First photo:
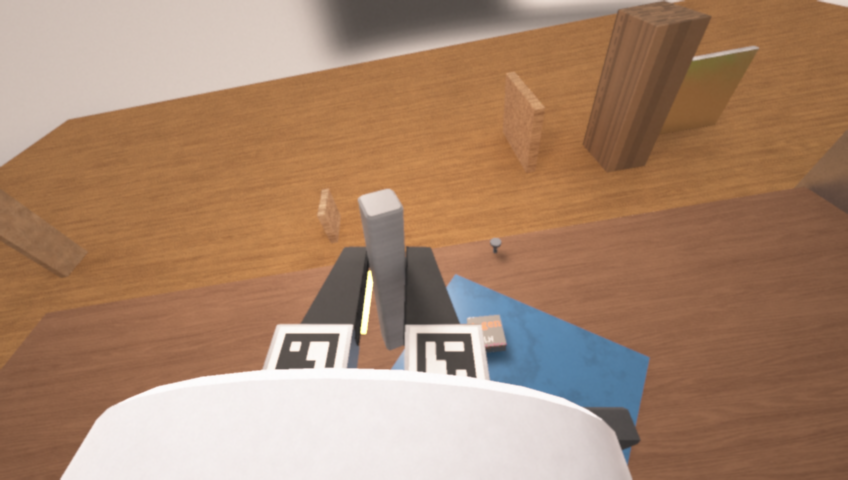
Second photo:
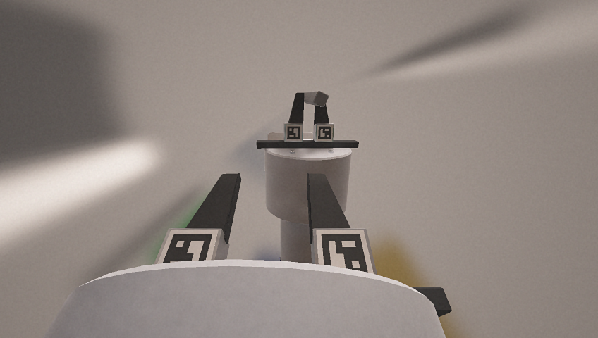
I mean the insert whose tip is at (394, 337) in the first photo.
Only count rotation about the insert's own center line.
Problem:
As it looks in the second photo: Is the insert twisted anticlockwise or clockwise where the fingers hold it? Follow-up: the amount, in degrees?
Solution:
Clockwise, 23°
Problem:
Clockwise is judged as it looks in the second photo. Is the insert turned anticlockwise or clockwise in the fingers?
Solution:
Clockwise
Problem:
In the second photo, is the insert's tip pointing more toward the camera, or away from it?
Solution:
Toward
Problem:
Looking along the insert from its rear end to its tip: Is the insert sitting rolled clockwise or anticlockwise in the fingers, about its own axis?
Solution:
Anticlockwise
